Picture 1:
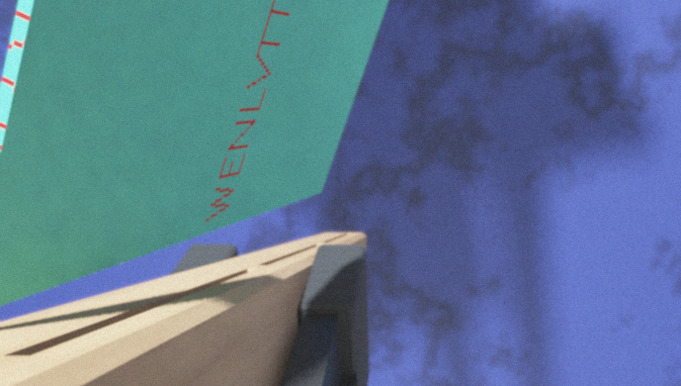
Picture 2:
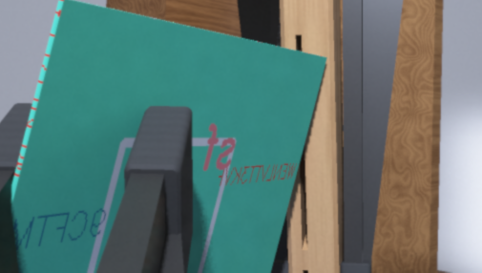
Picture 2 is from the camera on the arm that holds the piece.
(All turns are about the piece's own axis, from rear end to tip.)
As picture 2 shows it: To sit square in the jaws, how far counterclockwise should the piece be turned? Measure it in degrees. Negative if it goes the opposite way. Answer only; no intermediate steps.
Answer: +16
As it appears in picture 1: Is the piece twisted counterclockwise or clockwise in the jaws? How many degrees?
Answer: clockwise, 16°
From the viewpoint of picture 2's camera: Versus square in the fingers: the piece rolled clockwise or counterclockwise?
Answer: clockwise
